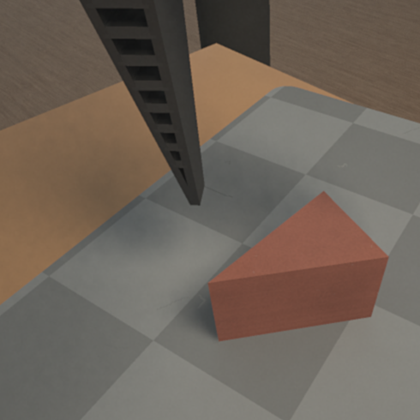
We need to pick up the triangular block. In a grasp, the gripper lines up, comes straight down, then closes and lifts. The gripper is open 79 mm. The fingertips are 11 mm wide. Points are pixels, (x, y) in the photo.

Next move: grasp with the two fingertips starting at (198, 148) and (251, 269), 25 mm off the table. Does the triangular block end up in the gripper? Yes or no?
No
